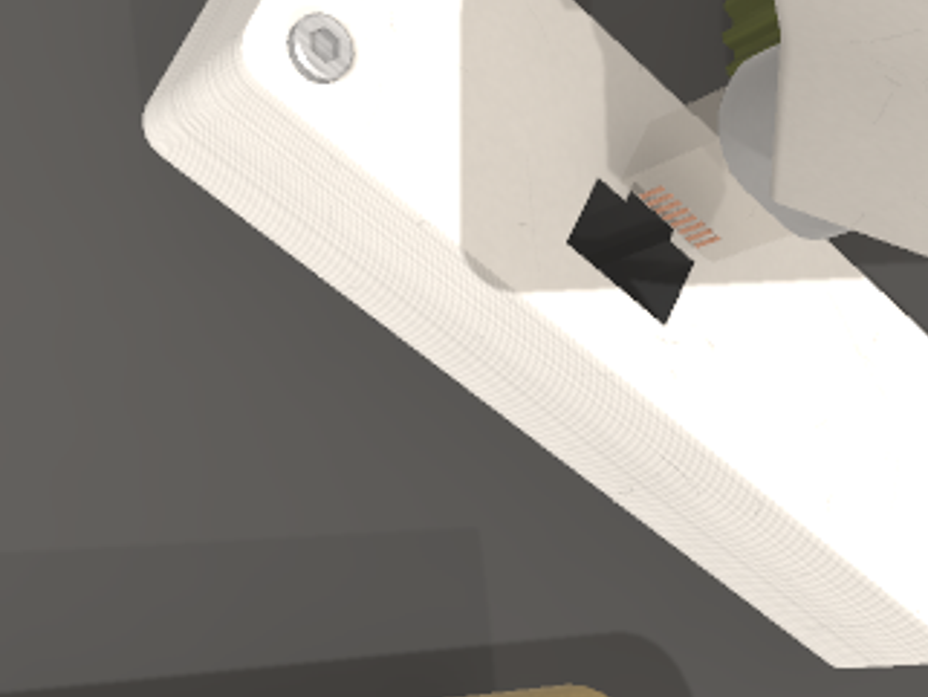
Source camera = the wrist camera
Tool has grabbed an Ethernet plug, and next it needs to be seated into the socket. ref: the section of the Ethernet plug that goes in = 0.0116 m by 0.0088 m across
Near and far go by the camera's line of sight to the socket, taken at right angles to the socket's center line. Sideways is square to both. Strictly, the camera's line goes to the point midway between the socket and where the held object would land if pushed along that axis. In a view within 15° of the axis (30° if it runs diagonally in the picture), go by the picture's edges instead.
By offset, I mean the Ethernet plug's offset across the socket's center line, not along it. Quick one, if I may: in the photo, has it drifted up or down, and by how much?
Up, 3.3 mm

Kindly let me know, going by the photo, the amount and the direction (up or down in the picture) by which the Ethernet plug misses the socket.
Up, 3.3 mm

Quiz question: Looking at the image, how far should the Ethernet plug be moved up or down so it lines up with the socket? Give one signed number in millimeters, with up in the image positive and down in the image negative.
-3.3 mm

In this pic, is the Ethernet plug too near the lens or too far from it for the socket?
Too far

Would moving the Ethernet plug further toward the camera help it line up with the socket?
Yes
